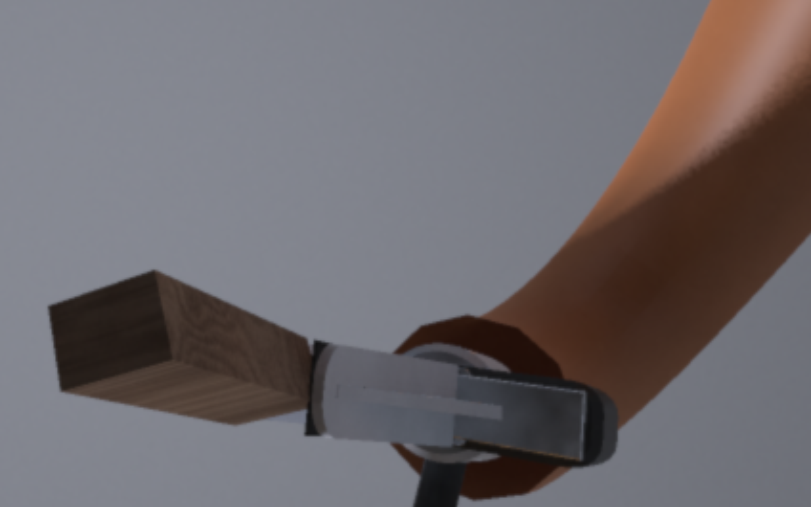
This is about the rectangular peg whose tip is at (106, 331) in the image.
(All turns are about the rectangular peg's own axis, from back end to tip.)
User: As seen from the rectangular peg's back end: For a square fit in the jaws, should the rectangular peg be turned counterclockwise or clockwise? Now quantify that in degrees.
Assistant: counterclockwise, 22°
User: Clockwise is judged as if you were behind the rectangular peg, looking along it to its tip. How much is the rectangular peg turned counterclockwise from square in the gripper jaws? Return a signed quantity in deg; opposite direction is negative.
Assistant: -22
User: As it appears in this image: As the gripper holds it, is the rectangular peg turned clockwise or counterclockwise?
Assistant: counterclockwise
